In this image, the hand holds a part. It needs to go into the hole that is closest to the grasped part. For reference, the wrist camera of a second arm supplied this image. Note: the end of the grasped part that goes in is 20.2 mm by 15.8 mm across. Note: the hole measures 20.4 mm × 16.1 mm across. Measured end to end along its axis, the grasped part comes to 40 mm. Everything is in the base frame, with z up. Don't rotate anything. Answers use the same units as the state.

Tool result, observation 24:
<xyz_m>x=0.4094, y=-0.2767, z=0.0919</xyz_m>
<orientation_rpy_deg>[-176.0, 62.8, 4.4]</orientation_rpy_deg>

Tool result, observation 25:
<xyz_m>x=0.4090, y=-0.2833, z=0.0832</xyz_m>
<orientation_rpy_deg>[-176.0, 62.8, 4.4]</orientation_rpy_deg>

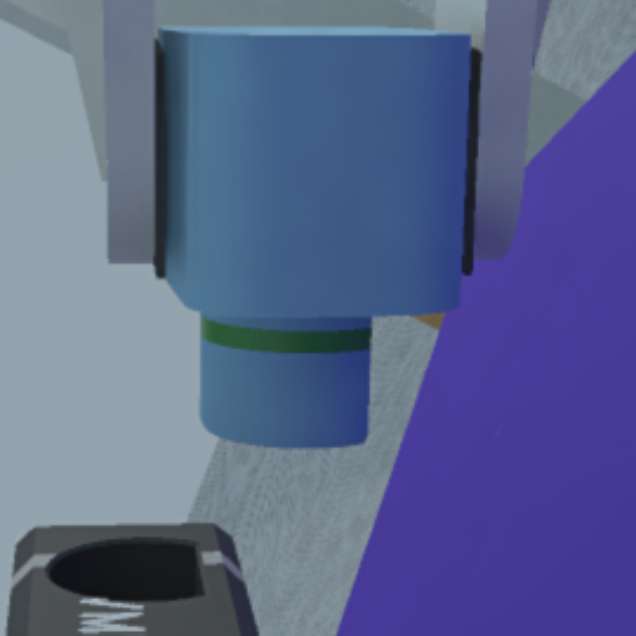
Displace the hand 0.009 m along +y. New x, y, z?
x=0.4090, y=-0.2743, z=0.0832
